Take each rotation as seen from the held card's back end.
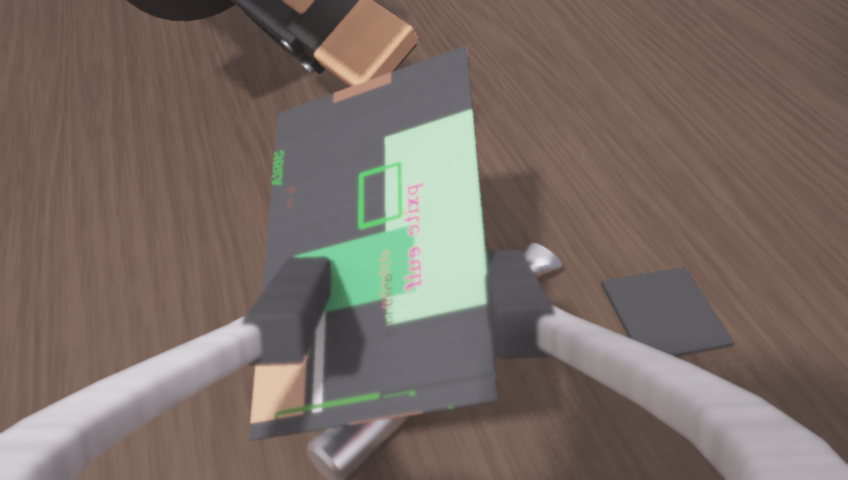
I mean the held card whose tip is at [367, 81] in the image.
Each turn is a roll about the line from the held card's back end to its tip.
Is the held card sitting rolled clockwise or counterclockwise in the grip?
counterclockwise
